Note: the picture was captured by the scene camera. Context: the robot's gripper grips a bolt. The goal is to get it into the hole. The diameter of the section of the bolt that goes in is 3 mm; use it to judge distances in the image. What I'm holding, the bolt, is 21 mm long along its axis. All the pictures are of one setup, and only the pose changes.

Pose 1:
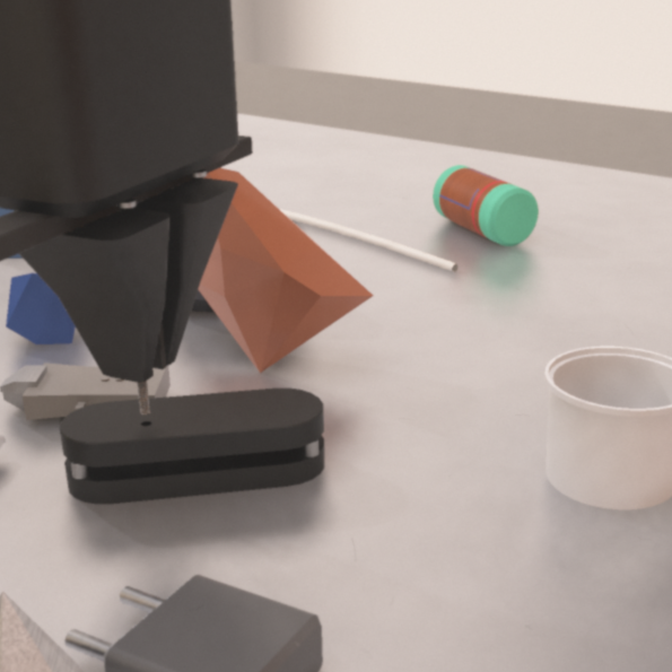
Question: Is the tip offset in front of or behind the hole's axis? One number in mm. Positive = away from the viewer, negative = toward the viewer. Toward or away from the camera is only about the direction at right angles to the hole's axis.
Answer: 0.0

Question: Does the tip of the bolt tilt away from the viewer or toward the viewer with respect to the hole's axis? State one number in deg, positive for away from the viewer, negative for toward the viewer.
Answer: 0.0
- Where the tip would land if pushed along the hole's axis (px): [146, 423]
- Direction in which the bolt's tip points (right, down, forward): [-0.01, 0.91, 0.42]

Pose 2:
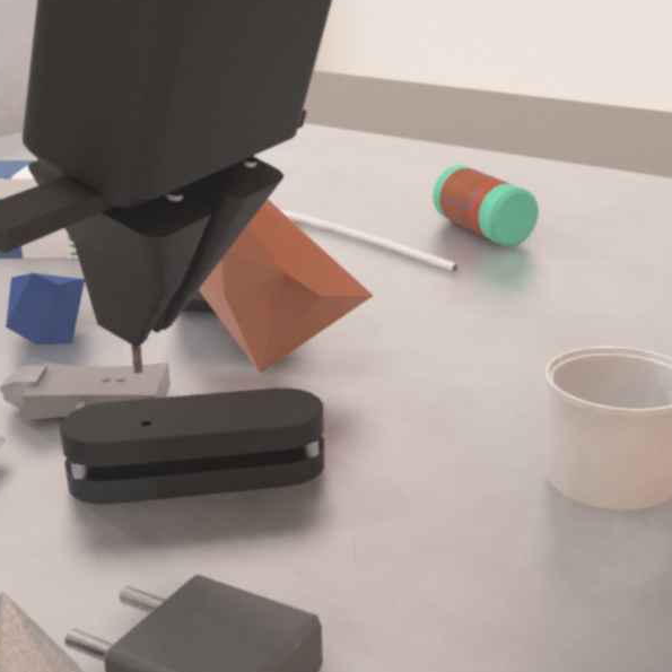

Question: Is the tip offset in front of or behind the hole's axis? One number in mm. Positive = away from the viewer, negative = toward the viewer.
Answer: 0.7

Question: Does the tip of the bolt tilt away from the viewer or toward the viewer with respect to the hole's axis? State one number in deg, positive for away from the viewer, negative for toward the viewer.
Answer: -1.5
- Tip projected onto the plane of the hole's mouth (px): [143, 422]
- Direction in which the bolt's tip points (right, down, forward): [-0.02, 0.92, 0.40]

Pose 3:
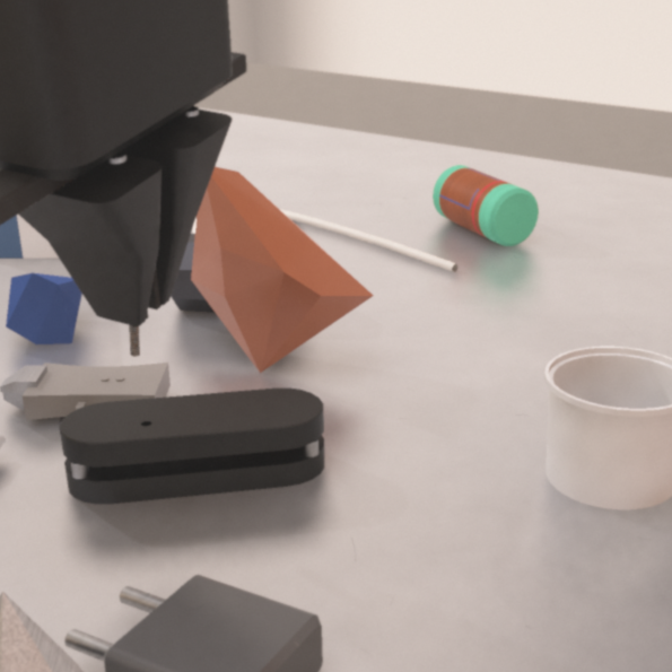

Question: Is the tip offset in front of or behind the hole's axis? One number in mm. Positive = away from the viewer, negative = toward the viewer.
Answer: 2.8

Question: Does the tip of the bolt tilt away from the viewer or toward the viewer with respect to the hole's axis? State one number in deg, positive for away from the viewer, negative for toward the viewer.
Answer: 4.2
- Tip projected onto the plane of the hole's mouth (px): [142, 419]
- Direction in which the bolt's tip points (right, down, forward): [-0.08, 0.88, 0.47]
